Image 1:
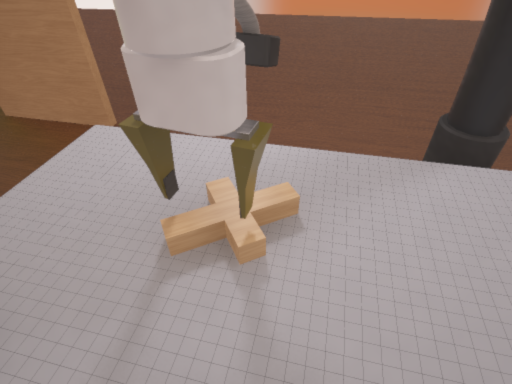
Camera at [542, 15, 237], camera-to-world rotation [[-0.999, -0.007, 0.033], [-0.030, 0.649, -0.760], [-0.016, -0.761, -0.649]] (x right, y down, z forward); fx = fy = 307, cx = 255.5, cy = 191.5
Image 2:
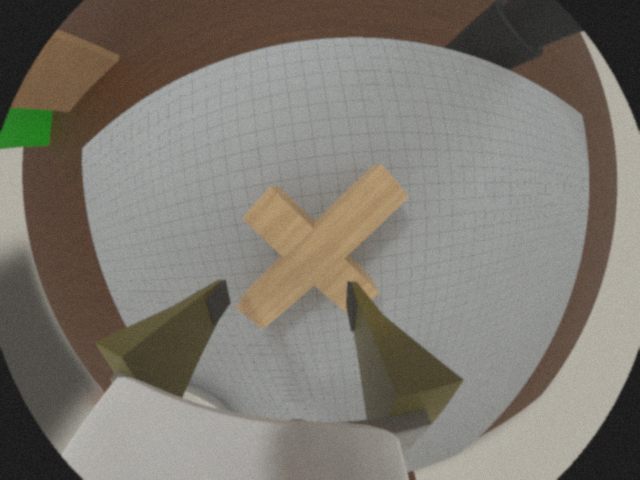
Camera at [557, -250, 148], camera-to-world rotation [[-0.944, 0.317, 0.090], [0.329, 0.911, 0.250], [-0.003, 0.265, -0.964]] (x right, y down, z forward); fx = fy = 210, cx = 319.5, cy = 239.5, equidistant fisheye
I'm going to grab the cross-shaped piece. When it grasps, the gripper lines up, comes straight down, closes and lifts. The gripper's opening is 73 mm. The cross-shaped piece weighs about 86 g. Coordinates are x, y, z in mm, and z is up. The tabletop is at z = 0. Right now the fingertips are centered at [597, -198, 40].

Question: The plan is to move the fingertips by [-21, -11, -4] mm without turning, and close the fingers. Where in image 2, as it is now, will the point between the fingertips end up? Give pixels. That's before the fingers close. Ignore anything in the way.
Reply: [312, 265]

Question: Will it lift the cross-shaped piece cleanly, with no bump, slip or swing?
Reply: No.
